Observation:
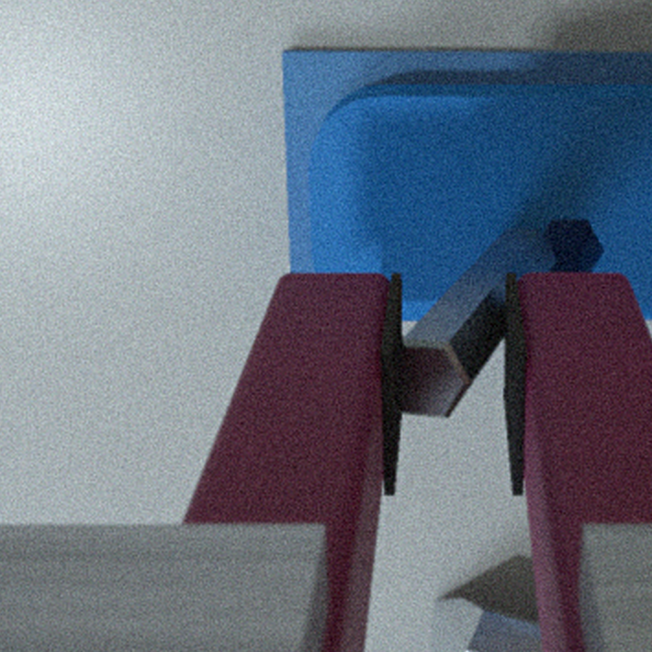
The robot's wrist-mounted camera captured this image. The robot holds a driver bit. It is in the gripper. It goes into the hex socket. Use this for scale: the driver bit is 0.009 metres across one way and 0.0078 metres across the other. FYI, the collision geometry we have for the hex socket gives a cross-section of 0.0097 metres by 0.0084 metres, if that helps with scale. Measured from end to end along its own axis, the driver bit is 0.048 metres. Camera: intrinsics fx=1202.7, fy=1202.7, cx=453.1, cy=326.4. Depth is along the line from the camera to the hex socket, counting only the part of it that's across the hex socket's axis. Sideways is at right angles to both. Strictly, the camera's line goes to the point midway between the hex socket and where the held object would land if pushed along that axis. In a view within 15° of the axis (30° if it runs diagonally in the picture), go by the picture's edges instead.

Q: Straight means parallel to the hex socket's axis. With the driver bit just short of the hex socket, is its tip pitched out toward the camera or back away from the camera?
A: Back away from the camera
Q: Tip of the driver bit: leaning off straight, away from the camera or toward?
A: Away
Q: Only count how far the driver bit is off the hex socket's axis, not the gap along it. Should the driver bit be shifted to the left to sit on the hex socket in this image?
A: No
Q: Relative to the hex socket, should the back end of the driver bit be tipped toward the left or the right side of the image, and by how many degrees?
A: Toward the right side, 15 degrees
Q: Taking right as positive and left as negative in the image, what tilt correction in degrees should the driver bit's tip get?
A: -15°
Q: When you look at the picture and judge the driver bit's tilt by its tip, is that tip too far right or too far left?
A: The tip is too far right.
